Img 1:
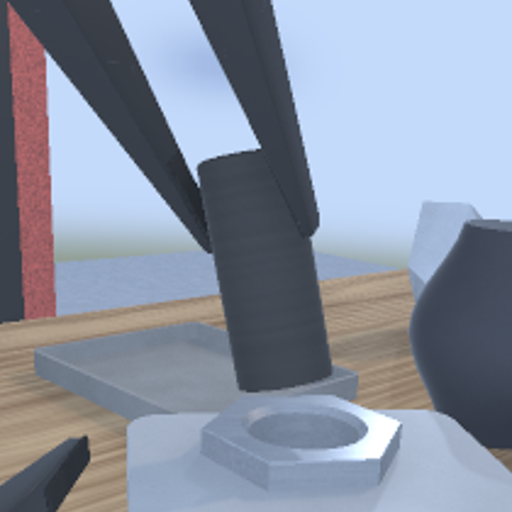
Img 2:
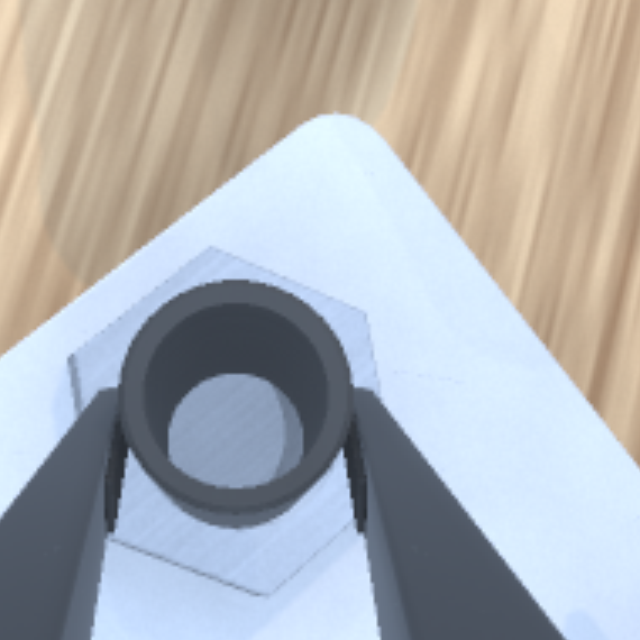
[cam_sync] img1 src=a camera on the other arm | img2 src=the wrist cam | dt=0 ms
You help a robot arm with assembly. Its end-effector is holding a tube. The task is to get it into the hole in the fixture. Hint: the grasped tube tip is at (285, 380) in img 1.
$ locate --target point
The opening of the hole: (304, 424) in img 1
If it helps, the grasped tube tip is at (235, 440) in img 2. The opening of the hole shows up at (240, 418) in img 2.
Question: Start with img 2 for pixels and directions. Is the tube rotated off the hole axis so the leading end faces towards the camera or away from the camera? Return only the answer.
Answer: away
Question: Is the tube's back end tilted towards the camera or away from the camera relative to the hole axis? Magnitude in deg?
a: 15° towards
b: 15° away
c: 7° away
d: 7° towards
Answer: a
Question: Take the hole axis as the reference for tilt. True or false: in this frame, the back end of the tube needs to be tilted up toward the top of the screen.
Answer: False
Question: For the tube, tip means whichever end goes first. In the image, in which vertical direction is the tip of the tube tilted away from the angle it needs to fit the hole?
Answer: Down
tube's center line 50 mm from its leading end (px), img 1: (249, 175)
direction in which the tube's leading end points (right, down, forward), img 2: [0.00, 0.18, 0.98]
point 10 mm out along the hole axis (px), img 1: (307, 387)
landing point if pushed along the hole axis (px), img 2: (213, 446)
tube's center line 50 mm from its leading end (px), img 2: (235, 399)
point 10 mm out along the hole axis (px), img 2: (259, 413)
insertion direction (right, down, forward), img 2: [-0.26, 0.16, 0.95]
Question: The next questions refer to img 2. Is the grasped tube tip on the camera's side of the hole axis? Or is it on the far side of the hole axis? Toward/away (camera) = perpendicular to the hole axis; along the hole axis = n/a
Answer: camera's side
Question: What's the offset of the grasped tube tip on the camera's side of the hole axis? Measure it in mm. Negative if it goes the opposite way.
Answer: 5
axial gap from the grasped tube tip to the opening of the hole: 12 mm
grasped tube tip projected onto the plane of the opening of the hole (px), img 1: (283, 426)
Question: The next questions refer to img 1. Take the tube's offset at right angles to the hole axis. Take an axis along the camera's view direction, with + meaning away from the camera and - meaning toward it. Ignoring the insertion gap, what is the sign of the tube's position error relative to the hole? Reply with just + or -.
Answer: -
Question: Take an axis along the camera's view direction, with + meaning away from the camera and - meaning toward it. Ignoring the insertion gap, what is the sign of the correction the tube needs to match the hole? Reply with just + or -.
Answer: +
